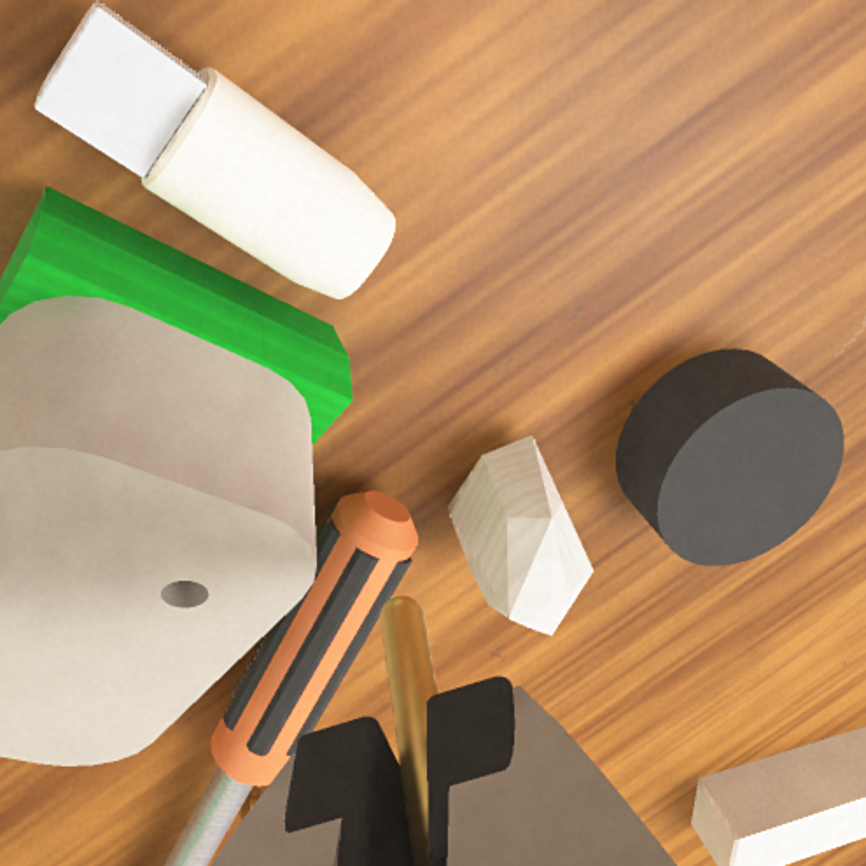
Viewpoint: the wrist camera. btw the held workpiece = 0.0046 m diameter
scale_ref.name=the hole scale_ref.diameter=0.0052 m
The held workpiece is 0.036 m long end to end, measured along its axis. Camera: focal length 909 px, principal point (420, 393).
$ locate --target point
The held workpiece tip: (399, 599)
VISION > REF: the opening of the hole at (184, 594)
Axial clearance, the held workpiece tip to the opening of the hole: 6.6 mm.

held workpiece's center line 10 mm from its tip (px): (412, 687)
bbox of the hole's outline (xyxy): [160, 580, 208, 607]
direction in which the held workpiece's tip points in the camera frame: [-0.15, -0.70, 0.70]
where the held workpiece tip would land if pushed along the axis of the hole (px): (393, 549)
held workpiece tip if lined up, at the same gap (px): (180, 646)
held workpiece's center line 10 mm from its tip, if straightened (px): (409, 686)
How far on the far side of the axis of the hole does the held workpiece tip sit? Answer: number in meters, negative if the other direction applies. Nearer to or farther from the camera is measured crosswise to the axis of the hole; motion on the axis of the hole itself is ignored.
-0.0068
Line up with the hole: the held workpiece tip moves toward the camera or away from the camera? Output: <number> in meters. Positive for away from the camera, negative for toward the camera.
0.0068
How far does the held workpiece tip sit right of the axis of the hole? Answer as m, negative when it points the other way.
0.0230
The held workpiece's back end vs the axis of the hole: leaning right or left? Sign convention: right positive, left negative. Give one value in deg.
2
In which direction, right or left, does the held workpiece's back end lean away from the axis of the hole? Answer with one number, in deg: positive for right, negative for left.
2
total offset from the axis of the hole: 0.0239 m
